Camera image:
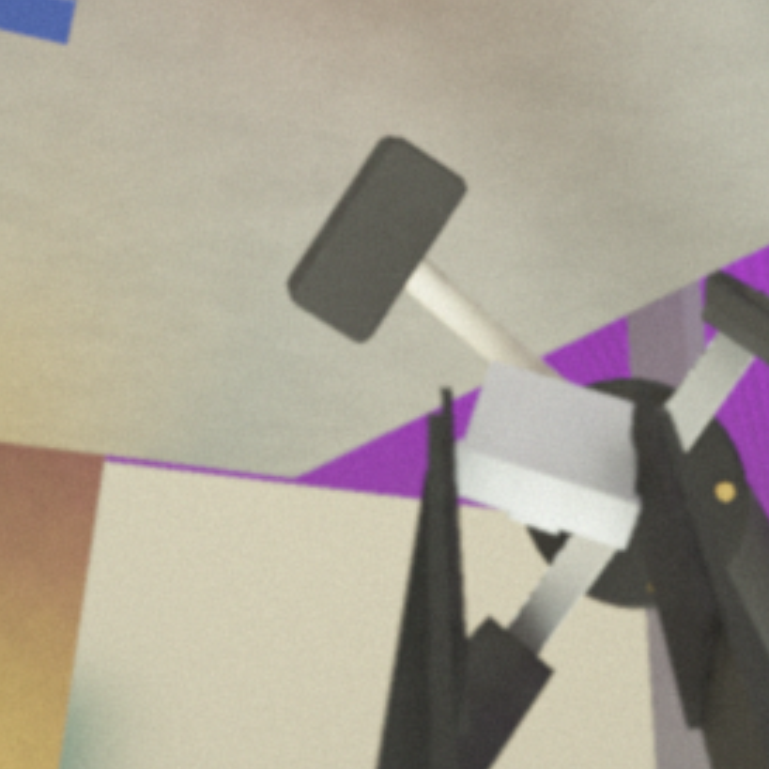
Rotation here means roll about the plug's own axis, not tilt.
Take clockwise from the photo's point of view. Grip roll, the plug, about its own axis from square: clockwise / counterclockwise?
clockwise

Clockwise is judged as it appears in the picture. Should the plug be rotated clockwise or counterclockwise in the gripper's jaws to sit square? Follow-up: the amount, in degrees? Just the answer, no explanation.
counterclockwise, 15°

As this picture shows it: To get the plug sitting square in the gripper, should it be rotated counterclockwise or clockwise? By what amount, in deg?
counterclockwise, 15°
